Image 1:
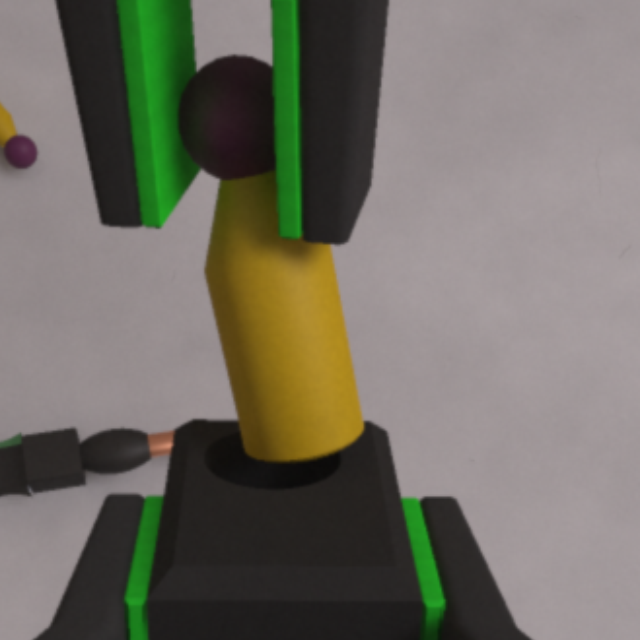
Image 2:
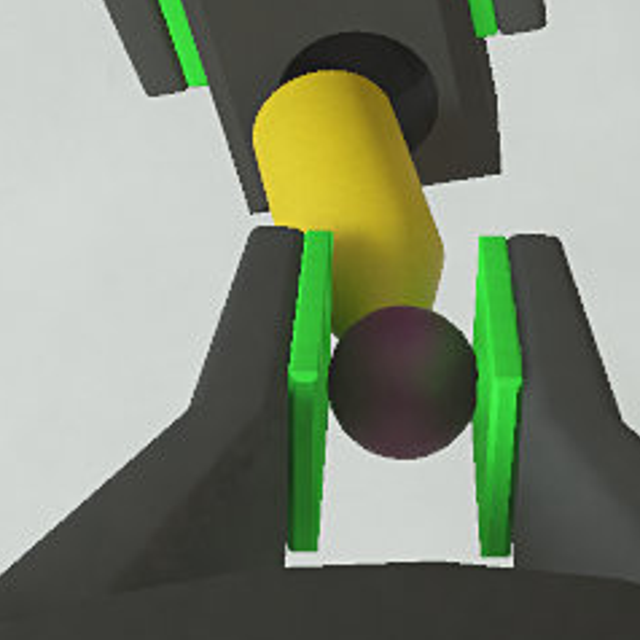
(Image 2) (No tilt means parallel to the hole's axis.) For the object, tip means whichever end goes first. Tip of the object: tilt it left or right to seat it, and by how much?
Right by 13°

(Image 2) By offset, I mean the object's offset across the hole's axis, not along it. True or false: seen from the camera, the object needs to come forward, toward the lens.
True

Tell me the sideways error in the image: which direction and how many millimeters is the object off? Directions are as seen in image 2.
Left, 3.2 mm

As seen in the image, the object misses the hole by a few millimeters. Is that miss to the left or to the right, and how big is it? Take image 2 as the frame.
To the left, 3.2 mm

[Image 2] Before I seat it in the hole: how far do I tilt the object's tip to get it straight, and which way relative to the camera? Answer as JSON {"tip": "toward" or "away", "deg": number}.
{"tip": "away", "deg": 2}
